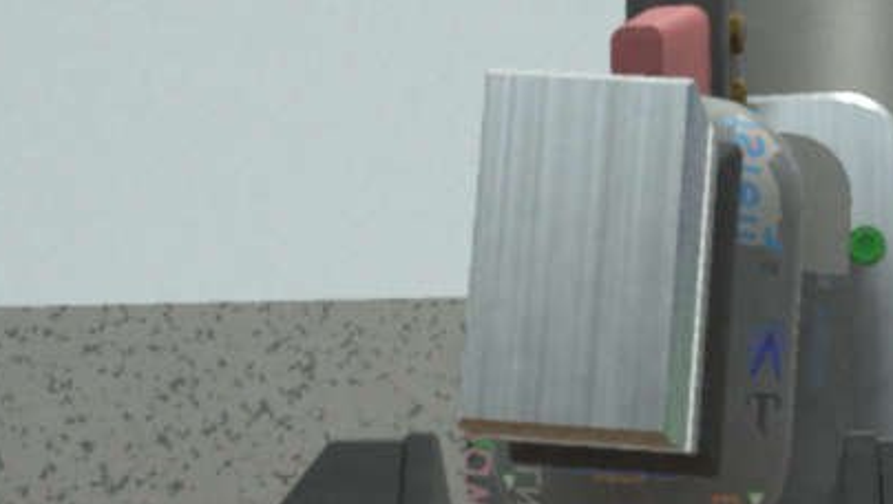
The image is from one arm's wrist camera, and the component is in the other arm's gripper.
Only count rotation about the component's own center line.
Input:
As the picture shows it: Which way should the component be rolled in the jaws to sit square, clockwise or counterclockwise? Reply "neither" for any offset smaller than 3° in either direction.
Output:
Counterclockwise
